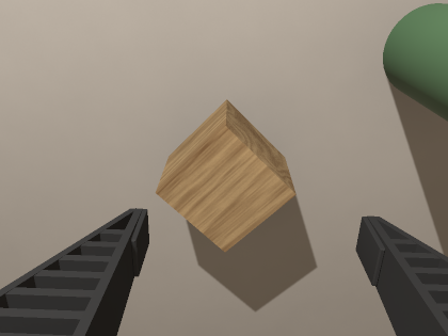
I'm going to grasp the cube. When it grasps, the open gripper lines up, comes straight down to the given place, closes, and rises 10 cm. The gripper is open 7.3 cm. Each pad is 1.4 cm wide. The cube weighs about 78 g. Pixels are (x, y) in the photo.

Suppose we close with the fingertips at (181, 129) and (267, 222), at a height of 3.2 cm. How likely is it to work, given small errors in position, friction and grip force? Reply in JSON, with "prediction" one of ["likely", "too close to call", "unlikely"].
{"prediction": "likely"}
